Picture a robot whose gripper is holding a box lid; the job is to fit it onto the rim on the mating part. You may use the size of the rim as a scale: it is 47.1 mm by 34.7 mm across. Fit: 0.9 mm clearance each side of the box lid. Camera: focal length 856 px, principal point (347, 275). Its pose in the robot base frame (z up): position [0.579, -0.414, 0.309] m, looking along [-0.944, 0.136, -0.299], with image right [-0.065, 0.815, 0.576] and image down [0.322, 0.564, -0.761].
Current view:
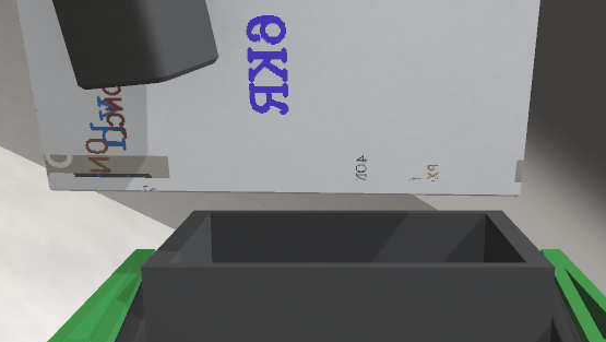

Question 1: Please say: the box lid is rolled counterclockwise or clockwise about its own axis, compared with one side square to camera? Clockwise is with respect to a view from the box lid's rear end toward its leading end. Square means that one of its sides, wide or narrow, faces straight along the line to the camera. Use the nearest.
clockwise

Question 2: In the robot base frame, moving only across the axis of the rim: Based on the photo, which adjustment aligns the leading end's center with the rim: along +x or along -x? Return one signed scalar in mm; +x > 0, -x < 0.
4.2

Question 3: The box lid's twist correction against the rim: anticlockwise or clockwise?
The twist correction is anticlockwise.

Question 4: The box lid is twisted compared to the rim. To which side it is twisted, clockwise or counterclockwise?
Clockwise

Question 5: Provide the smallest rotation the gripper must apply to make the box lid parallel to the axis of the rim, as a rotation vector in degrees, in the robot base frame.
[1, -11, -8]

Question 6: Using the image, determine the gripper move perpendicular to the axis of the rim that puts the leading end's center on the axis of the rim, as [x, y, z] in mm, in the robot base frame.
[4.2, 5.6, 4.3]

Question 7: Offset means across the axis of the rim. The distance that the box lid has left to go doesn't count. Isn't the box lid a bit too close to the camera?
No

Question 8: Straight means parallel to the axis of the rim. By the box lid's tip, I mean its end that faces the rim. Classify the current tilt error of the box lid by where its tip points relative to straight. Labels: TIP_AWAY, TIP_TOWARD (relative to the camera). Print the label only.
TIP_AWAY

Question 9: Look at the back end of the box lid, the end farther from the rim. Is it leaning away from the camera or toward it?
Toward it
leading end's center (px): (298, 135)
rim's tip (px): (347, 234)
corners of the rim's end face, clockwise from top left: (193, 210), (502, 210), (555, 267), (140, 267)
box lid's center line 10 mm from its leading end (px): (295, 61)
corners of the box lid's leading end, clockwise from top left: (138, 90), (480, 93), (519, 197), (50, 191)
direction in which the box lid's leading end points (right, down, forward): [0.00, 0.88, 0.47]
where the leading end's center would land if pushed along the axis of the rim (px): (299, 227)
